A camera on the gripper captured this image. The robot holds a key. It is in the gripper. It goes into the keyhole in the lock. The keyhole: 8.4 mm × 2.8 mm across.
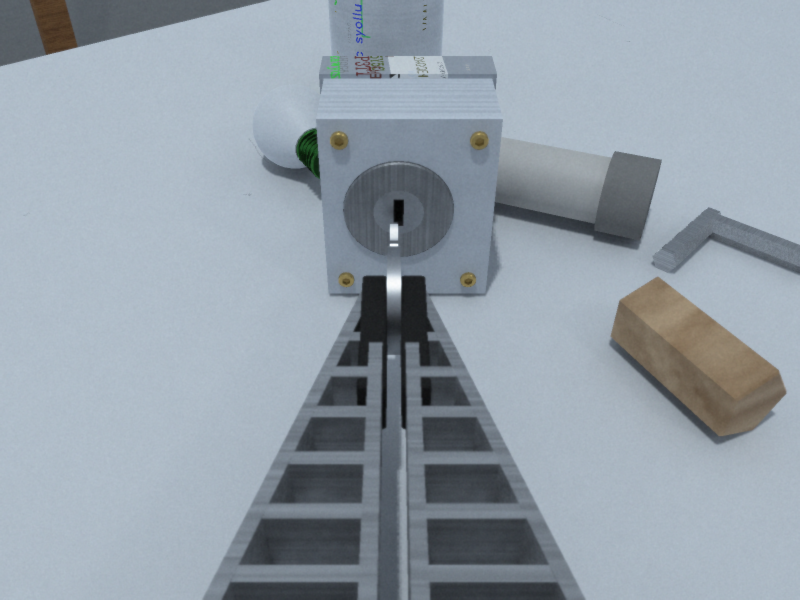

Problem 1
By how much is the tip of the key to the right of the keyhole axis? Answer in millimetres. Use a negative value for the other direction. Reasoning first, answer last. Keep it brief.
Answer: Tip at [393, 226], keyhole at [398, 212]
Gap along the axis ≈ 4.0 mm
Pushed straight in, it lands at [393, 218]
Its miss has a component of 4.7 px to the left
Scale that way ≈ 3.7 px/mm
Offset = 4.7 / 3.7 = 1.3 mm
So: -1.3
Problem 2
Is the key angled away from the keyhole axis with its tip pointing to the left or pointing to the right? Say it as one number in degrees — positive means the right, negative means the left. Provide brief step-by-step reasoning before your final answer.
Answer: Tip at [393, 226]
30 mm back along its center line: [393, 296]
If it were straight, that would be at [393, 296]
The difference has a component of 0.1 px to the right
At about 4.27 px/mm, that's 0.1 / 4.27 = 0.0 mm
Its tail end leans asin(0.0 / 30) = 0° that way
So: 0
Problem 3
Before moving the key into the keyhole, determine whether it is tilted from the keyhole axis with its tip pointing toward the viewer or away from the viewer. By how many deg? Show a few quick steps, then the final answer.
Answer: If it were straight, the key would be seen about 33° from end-on
It's seen about 33° from end-on
Its tail end leans 33 - 33 = 0°
So: 0°
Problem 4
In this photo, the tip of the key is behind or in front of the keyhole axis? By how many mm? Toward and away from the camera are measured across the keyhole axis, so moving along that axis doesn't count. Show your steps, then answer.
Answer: Tip at [393, 226], keyhole at [398, 212]
Gap along the axis ≈ 4.0 mm
Pushed straight in, it lands at [393, 218]
Its miss has a component of 5.4 px away from the viewer
Scale that way ≈ 3.16 px/mm
Offset = 5.4 / 3.16 = 1.7 mm
So: Behind, 1.7 mm
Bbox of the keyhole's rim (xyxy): [393, 199, 403, 225]
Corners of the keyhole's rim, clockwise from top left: [393, 199], [403, 199], [403, 225], [393, 225]
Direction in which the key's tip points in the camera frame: [0.00, -0.63, 0.78]
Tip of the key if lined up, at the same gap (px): [398, 220]
